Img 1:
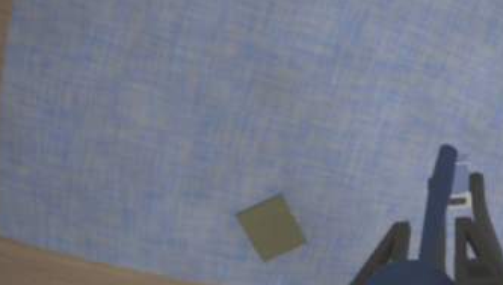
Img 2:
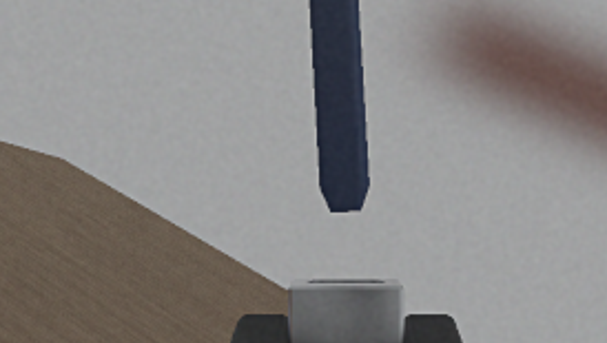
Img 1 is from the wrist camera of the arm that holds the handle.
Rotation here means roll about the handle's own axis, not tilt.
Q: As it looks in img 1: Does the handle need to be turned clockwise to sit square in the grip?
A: No
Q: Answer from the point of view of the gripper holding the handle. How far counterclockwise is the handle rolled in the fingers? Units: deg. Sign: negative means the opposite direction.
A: -24.3
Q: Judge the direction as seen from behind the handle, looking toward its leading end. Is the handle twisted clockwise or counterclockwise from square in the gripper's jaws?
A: Clockwise
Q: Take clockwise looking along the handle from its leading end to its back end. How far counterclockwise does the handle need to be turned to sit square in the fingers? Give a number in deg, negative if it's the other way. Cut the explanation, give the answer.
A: -24.3
